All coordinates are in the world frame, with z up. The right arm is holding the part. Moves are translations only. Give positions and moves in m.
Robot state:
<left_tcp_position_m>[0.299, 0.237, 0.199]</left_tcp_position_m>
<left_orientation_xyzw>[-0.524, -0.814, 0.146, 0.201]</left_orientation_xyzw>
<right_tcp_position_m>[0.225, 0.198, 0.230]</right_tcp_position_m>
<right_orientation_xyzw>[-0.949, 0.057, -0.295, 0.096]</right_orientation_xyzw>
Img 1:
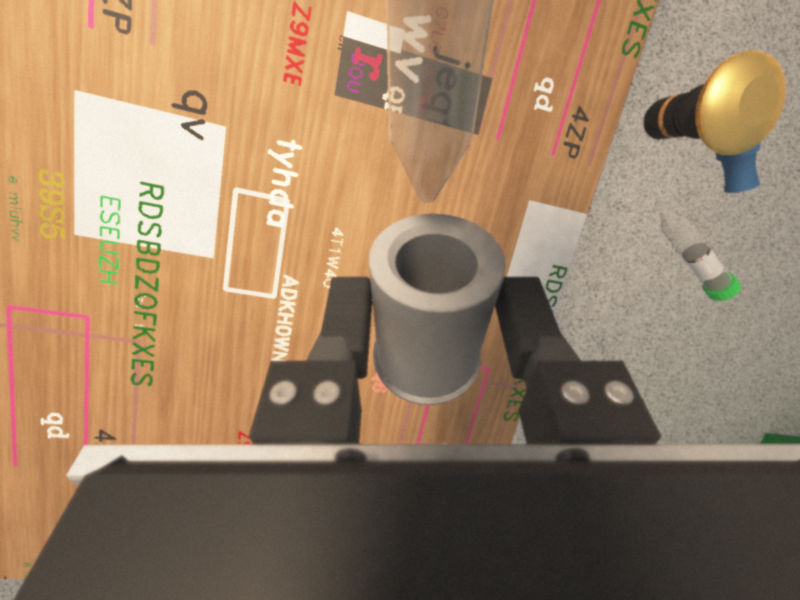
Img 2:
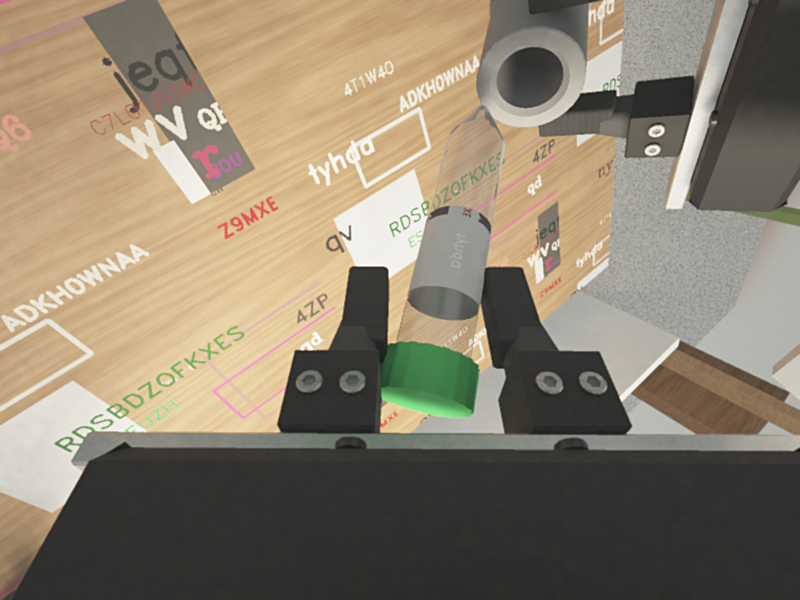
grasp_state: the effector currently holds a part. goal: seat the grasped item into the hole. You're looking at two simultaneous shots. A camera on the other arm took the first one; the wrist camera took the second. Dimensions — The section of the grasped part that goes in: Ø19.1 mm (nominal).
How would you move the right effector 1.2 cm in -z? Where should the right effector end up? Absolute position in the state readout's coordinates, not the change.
[0.225, 0.198, 0.218]
